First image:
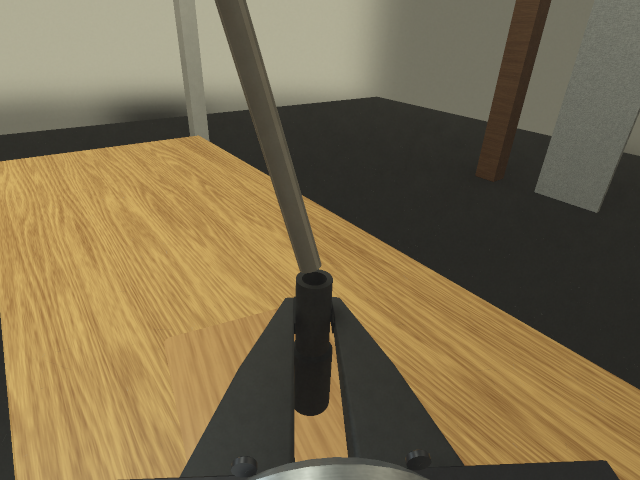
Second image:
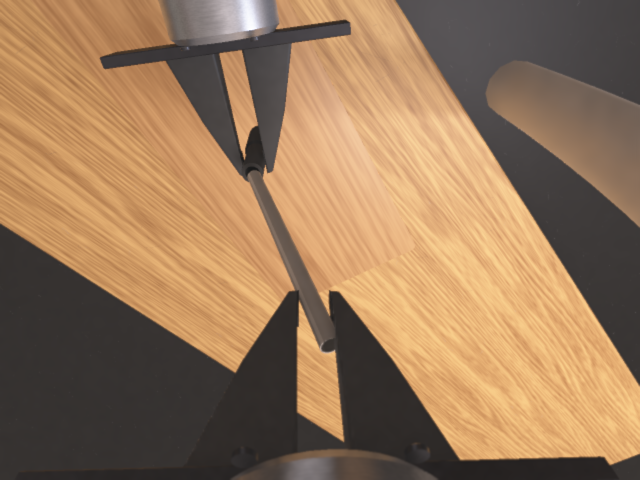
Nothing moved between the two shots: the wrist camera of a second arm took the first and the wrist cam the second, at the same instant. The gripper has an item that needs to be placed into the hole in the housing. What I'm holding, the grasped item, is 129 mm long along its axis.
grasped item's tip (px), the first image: x=310, y=267
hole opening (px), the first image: x=314, y=278
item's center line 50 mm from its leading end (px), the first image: x=267, y=124
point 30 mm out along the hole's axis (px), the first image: x=317, y=199
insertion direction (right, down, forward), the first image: [-0.04, 0.89, 0.46]
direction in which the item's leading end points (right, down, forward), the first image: [0.25, 0.88, 0.40]
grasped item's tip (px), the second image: x=254, y=176
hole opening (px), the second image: x=252, y=173
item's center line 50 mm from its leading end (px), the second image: x=274, y=222
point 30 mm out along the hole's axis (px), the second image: x=247, y=197
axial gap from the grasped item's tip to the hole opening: 4.6 mm
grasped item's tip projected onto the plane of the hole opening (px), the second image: x=255, y=173
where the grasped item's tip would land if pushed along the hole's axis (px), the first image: x=310, y=278

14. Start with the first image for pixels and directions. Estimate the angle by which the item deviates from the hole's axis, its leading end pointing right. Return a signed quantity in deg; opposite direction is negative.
+16

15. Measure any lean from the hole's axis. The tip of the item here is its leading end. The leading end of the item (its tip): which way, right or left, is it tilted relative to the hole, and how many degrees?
Right, 16°

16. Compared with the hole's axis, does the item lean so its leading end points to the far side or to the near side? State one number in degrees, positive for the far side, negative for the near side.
-3

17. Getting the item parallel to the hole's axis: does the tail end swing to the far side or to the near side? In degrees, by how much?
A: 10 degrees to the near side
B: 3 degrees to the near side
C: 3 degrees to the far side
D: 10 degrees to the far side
B

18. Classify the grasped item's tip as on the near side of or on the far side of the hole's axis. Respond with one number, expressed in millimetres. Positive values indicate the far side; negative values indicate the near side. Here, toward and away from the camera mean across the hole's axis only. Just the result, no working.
+0.1
